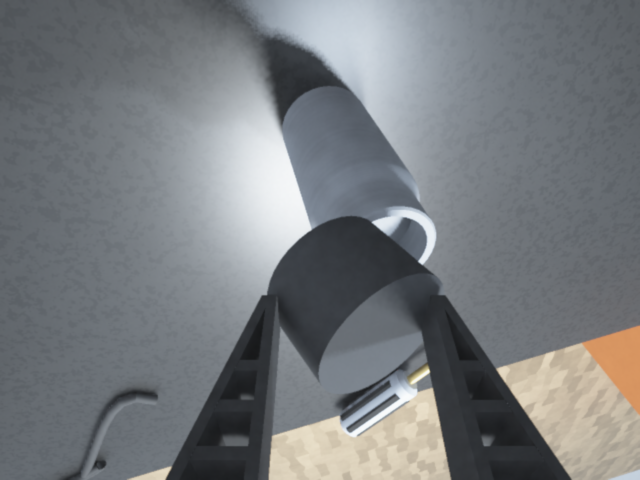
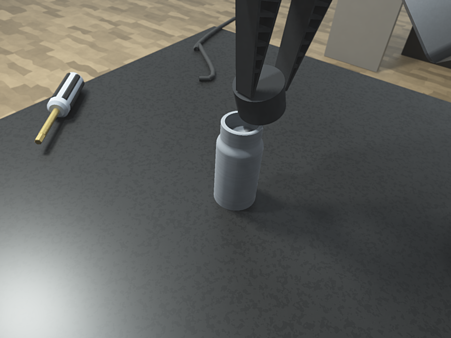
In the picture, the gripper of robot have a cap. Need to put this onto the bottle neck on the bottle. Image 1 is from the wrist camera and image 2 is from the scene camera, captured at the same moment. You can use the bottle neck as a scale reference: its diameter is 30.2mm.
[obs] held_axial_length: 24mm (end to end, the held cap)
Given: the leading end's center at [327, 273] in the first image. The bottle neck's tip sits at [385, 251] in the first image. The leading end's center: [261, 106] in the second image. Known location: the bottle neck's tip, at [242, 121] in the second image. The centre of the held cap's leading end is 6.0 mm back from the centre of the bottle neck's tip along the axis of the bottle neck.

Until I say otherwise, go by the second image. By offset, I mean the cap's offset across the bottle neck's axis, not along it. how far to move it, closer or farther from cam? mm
closer, 13.0 mm

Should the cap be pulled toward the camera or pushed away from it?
pulled

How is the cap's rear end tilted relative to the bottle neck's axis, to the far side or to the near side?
Near side

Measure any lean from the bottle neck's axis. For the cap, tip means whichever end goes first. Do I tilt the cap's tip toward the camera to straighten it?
Yes.

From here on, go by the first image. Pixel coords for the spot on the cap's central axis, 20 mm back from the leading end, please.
[375, 326]

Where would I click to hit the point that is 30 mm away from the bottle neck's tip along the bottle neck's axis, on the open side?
[428, 341]

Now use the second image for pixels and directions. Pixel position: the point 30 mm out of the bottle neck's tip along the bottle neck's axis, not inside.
[246, 83]

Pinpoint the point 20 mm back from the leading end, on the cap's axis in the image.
[258, 86]

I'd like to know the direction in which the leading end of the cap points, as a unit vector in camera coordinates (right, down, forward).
[0.18, 0.54, 0.82]

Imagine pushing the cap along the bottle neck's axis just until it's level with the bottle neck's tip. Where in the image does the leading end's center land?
[260, 114]

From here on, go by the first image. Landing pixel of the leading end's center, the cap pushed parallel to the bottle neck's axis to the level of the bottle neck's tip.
[322, 257]
